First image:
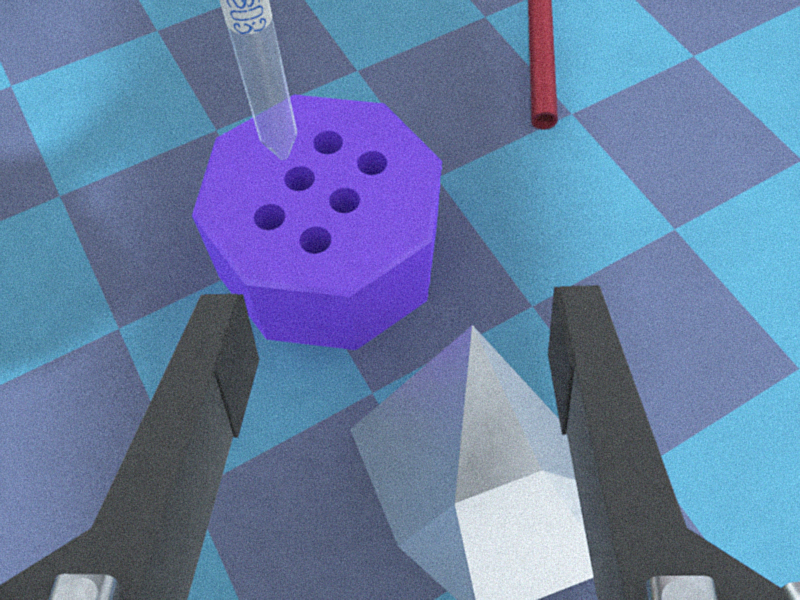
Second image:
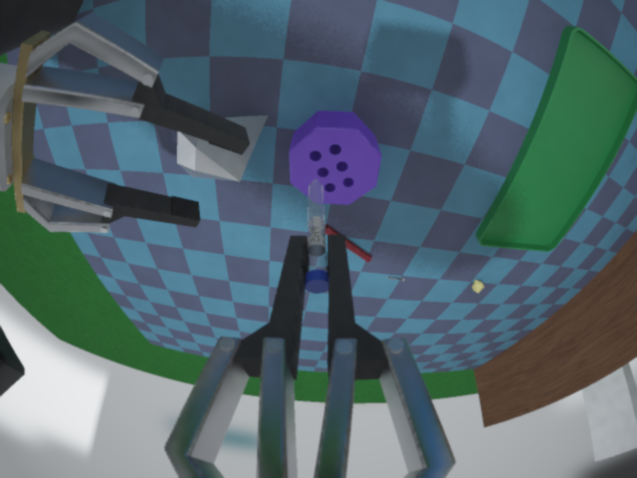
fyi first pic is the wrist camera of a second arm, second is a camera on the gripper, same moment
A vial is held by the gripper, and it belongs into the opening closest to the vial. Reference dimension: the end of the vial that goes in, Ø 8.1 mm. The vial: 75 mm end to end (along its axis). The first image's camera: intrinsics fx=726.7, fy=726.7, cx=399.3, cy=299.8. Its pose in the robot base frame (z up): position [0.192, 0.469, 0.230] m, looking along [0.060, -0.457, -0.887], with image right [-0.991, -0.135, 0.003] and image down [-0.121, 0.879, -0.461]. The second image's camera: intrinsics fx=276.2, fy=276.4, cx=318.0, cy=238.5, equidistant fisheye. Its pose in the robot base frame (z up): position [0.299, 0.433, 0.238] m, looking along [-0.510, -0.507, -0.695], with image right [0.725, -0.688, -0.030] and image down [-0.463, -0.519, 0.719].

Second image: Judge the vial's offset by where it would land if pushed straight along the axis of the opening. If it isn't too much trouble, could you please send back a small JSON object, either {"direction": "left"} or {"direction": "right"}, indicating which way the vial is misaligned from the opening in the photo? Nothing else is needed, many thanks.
{"direction": "right"}
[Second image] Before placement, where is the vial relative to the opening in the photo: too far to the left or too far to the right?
It's too far to the right.
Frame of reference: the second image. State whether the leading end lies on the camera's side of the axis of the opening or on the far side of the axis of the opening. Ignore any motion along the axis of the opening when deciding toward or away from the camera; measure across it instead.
Camera's side
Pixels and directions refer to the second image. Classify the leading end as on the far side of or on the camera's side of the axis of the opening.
Camera's side
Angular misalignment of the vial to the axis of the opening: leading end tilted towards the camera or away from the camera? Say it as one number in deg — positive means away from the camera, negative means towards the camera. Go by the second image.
0
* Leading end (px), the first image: (283, 156)
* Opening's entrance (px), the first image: (315, 239)
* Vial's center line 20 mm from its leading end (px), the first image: (266, 89)
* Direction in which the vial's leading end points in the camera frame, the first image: [0.03, 0.49, 0.87]
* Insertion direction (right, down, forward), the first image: [0.00, 0.46, 0.89]
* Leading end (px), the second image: (315, 180)
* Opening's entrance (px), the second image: (315, 156)
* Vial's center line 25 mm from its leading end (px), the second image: (316, 206)
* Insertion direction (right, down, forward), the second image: [0.03, -0.72, 0.69]
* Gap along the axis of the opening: 3.60 cm
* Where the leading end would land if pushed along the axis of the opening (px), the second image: (317, 152)
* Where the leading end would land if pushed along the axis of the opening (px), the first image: (302, 242)
